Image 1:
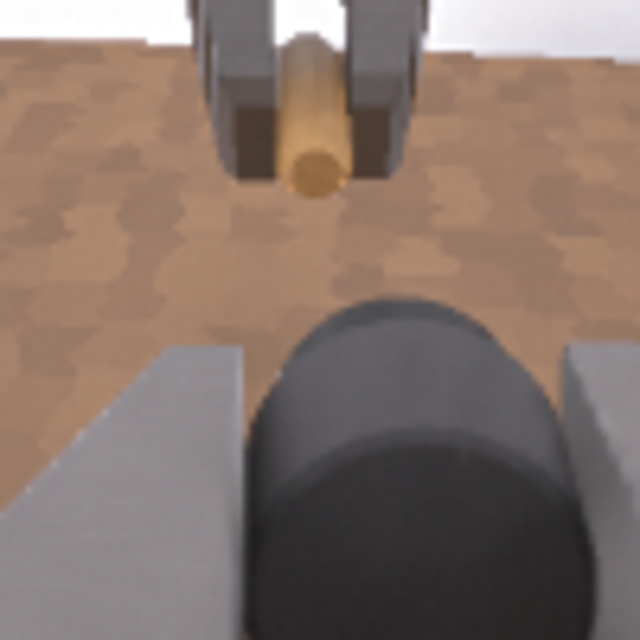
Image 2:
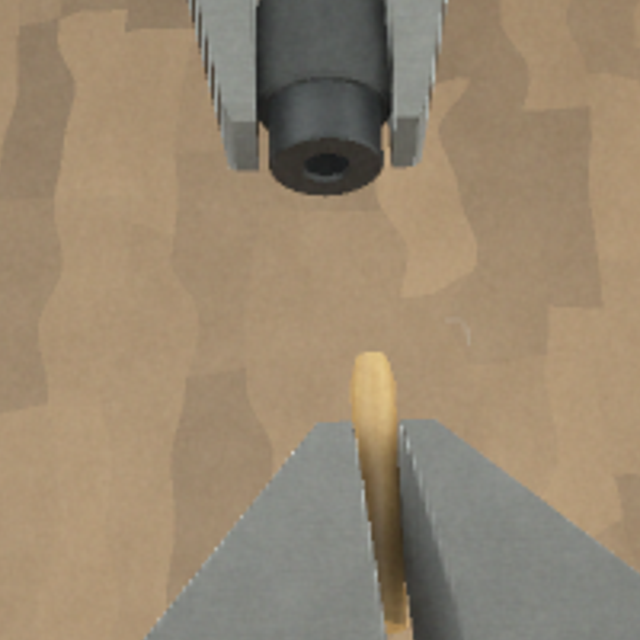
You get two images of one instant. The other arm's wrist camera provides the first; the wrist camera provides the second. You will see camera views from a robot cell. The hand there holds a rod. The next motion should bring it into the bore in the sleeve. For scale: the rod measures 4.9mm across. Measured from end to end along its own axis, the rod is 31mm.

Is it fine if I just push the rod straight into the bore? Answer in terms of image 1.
No. Shift the rod 0.34 cm right and 0.62 cm farther from the camera. Then slide it straight in.
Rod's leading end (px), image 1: (315, 174)
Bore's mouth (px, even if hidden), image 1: (397, 415)
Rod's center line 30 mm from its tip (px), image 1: (308, 65)
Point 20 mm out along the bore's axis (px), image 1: (383, 303)
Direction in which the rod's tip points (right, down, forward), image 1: [0.00, 0.35, -0.93]
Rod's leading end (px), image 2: (371, 358)
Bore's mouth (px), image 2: (326, 167)
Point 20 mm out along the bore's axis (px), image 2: (332, 311)
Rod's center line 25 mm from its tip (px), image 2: (381, 574)
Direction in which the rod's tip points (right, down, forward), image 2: [-0.03, -0.94, 0.35]
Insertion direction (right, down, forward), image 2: [-0.03, -0.94, 0.35]
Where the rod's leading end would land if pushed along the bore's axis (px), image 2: (359, 140)
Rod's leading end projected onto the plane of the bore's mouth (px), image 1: (325, 316)
